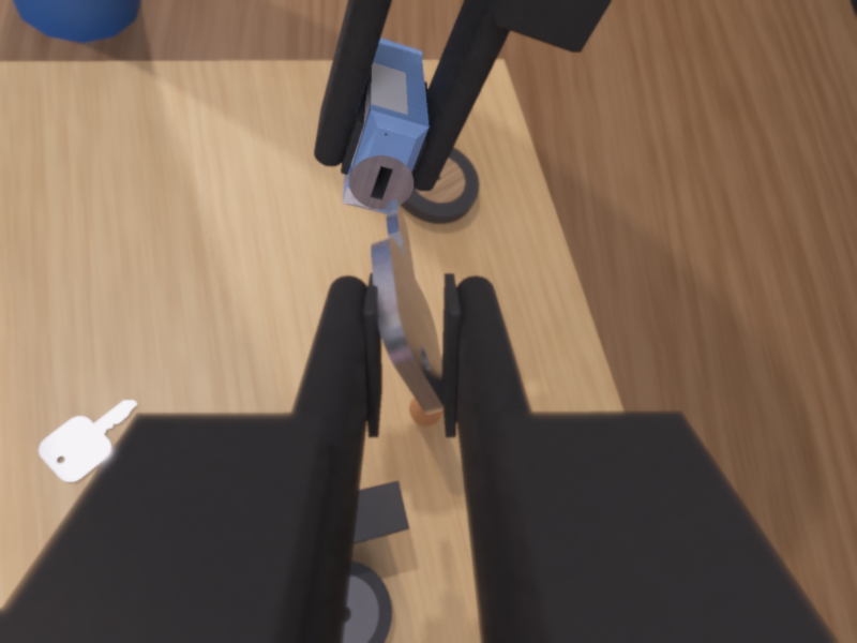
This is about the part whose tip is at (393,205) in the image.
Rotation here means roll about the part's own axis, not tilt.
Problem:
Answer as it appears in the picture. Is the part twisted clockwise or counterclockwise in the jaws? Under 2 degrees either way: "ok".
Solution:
counterclockwise
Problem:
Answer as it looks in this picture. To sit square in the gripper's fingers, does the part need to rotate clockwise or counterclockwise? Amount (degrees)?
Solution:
clockwise, 20 degrees
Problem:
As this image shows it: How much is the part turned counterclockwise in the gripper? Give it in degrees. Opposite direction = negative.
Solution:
+20
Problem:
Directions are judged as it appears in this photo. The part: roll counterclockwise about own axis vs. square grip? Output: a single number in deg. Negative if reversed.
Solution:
+20
